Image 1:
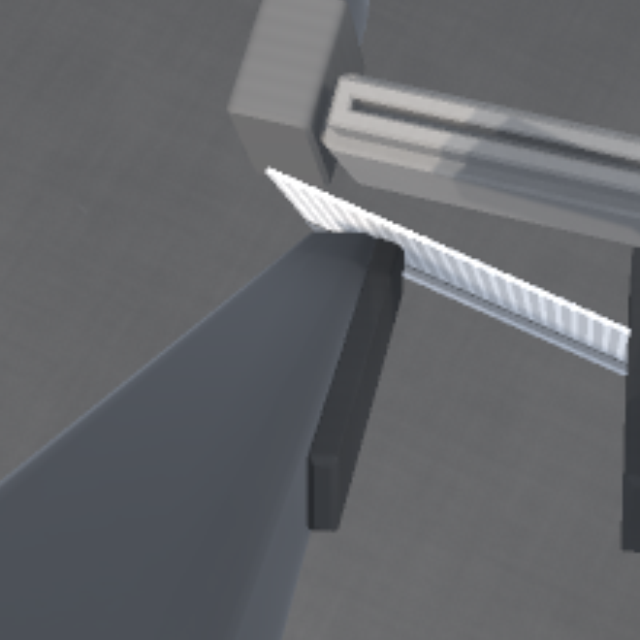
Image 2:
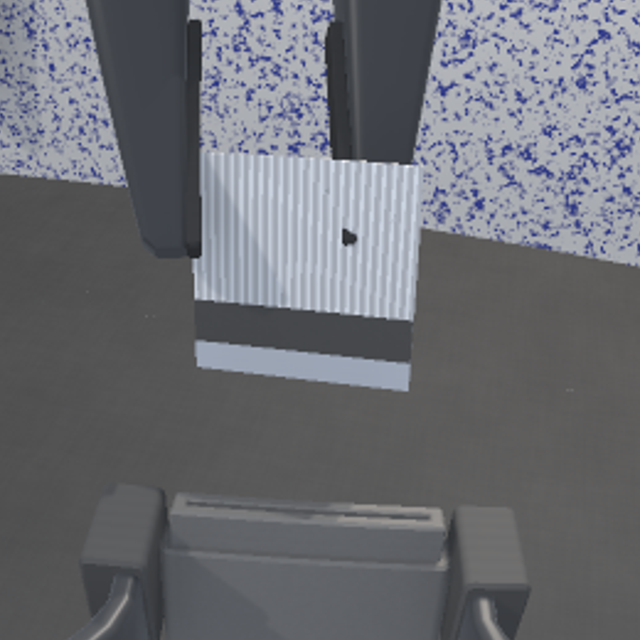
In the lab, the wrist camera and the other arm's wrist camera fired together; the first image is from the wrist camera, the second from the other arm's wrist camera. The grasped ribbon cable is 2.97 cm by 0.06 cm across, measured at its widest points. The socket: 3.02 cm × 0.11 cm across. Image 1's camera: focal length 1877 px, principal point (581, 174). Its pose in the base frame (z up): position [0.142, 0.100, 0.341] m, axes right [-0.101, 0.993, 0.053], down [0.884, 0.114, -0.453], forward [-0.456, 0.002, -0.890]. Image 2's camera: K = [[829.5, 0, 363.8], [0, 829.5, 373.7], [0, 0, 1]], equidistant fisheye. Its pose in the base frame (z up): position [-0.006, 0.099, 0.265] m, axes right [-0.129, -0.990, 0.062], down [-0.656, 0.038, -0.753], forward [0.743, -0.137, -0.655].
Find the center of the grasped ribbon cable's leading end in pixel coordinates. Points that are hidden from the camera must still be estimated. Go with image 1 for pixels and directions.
(477, 305)
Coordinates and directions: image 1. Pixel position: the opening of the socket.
(506, 137)
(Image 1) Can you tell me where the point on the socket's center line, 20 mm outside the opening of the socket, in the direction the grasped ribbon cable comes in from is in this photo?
(487, 87)
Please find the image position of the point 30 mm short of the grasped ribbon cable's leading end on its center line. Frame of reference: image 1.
(454, 253)
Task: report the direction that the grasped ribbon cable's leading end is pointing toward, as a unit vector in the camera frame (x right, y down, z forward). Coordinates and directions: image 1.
[0.00, 0.19, 0.98]
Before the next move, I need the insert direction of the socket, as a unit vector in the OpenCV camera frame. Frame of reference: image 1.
[0.04, 0.19, 0.98]
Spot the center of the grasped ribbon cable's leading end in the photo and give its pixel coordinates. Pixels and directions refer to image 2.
(300, 377)
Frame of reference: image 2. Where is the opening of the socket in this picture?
(308, 510)
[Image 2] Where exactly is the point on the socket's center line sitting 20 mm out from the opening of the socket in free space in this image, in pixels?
(317, 361)
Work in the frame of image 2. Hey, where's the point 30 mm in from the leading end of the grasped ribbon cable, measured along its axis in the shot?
(304, 158)
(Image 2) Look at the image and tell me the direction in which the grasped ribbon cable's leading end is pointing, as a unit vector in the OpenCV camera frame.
[-0.05, 0.91, 0.42]
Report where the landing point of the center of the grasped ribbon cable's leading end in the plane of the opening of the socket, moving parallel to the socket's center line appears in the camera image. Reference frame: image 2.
(296, 442)
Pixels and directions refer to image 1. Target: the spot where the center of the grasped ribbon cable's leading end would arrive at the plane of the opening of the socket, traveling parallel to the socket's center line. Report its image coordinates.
(487, 318)
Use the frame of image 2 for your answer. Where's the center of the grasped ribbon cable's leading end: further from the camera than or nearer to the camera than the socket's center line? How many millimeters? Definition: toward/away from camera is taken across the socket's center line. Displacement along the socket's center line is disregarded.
Further, 17 mm
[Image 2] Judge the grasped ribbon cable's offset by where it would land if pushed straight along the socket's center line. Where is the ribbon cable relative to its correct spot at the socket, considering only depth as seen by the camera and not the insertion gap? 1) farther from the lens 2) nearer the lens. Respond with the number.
1
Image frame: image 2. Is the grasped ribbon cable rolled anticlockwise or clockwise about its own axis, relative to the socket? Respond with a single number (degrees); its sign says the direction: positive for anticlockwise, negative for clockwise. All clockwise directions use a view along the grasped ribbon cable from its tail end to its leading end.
-11
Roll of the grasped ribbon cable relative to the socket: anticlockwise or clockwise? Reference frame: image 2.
Clockwise
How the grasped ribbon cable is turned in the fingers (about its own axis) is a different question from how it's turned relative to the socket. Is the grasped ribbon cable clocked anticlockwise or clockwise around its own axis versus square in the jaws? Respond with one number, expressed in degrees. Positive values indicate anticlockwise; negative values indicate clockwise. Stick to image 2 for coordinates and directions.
-20
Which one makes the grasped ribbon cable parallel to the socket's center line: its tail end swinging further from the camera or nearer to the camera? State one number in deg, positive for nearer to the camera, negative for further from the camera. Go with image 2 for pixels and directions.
-1
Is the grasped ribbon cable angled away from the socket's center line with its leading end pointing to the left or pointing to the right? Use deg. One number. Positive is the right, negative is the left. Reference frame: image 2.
2
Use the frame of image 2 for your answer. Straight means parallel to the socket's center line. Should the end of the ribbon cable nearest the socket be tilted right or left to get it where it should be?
left
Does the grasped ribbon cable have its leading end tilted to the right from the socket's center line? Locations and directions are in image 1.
No
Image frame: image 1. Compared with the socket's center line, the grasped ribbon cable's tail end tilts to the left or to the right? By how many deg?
Right, 2°
